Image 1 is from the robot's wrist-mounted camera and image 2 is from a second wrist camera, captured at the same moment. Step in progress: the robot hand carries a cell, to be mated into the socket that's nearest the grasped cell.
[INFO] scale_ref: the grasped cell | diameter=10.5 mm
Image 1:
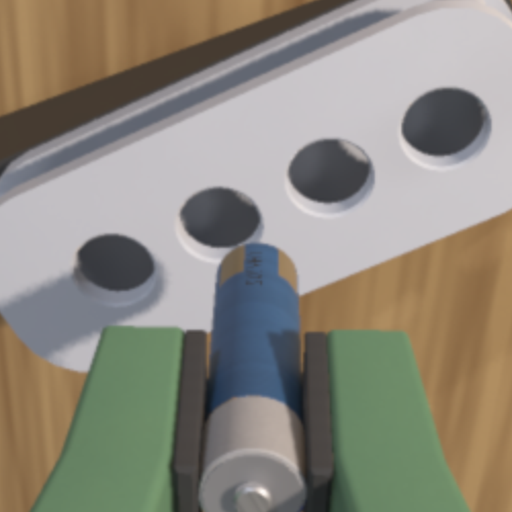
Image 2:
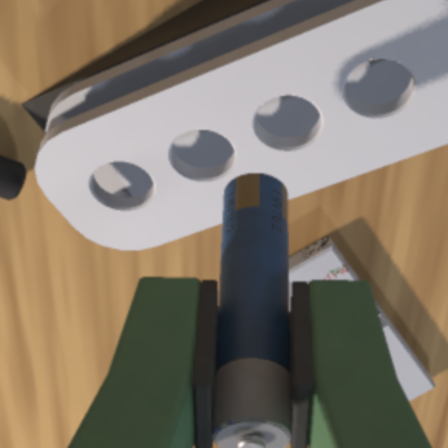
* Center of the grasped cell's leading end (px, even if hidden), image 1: (256, 277)
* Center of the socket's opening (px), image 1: (219, 225)
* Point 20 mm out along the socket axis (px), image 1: (213, 305)
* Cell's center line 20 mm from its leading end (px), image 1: (255, 361)
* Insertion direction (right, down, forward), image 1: [-0.01, -0.51, 0.86]
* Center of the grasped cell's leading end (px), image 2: (255, 193)
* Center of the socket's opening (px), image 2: (288, 123)
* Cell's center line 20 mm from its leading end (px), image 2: (254, 291)
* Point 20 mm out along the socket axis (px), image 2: (289, 201)
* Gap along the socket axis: 16 mm
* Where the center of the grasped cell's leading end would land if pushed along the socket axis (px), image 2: (257, 131)
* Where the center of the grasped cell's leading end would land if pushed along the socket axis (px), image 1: (258, 215)
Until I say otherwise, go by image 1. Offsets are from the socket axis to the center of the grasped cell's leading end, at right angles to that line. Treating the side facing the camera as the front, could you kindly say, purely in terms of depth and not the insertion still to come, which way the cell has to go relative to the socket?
Toward the back
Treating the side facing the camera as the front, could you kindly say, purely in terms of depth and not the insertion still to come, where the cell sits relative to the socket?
In front of it
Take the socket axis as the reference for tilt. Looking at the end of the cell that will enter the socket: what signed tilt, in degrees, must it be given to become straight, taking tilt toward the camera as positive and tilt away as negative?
5°
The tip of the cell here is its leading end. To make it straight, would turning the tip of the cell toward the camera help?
Yes
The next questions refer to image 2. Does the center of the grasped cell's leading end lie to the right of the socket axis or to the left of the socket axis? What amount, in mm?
5 mm left
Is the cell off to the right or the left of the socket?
It's off to the left.
